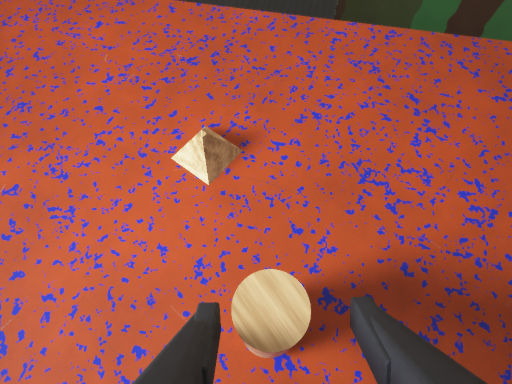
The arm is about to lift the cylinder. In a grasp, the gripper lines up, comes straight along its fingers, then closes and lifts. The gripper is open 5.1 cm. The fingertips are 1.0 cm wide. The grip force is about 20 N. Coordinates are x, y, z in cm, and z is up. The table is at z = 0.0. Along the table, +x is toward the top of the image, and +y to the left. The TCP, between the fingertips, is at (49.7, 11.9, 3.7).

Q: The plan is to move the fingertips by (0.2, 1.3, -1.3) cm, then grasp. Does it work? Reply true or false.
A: true

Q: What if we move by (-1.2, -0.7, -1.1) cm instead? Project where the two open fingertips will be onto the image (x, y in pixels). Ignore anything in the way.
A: (240, 351) and (365, 346)
